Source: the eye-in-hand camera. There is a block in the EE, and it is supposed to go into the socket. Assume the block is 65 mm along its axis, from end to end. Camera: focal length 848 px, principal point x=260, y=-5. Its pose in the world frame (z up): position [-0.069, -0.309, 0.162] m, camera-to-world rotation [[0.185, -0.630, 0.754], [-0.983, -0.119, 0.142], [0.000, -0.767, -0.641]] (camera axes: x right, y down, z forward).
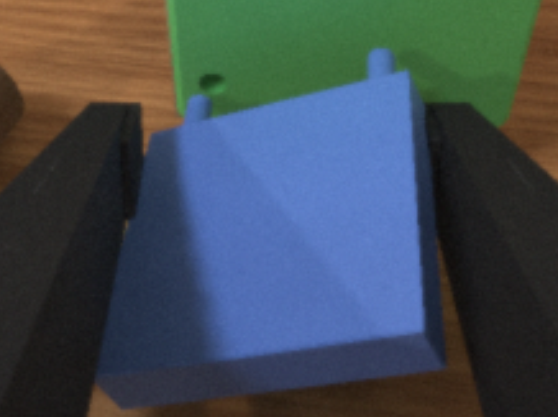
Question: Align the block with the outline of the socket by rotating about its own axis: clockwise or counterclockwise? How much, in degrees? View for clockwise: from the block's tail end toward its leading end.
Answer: clockwise, 24.1°

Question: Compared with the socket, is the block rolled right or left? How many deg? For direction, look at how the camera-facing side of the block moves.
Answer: left, 24.1°

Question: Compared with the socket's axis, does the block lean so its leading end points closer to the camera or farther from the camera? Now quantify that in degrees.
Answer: farther, 1.5°

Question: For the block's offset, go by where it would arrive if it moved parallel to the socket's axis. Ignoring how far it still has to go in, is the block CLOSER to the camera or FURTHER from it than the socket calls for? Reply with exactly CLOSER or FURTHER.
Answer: CLOSER

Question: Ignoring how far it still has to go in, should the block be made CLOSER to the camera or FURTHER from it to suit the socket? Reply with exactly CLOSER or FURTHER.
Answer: FURTHER

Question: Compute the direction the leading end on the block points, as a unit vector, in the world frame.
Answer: [1.00, 0.09, -0.02]

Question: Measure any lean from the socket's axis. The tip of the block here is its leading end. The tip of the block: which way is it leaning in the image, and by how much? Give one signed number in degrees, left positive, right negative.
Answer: -3.5°

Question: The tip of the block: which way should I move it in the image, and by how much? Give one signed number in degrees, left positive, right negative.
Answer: 3.5°

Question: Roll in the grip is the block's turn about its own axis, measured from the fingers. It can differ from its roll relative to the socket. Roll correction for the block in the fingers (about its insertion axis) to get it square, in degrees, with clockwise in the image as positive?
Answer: 24.0°

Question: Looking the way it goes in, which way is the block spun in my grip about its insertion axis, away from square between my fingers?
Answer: Counterclockwise

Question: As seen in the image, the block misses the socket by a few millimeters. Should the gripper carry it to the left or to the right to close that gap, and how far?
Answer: To the right, 4.3 mm

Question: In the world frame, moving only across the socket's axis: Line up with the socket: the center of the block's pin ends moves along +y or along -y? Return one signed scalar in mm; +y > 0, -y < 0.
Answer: -4.4
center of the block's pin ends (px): x=287, y=80
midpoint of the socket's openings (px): x=307, y=85
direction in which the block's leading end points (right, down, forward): [0.09, -0.62, 0.78]
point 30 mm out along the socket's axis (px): x=309, y=196
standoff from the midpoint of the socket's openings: 3.8 mm
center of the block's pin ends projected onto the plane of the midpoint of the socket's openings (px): x=288, y=67
